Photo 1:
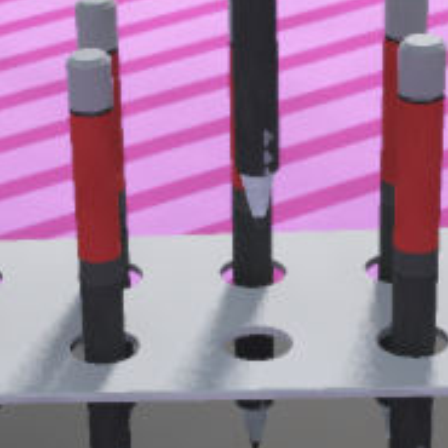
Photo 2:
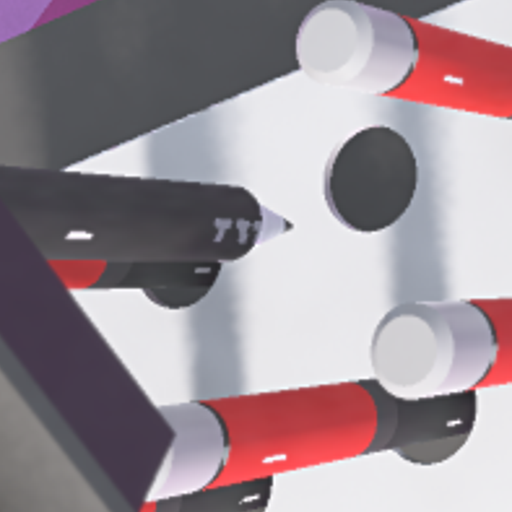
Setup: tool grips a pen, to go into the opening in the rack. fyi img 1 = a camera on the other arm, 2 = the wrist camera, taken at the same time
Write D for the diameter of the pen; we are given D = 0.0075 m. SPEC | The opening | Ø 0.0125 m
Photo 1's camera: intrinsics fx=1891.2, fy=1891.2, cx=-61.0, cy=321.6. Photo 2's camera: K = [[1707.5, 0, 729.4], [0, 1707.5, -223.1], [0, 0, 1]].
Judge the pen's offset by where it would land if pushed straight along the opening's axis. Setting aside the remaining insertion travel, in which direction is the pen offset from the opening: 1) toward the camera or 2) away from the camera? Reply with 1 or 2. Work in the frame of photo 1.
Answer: 2
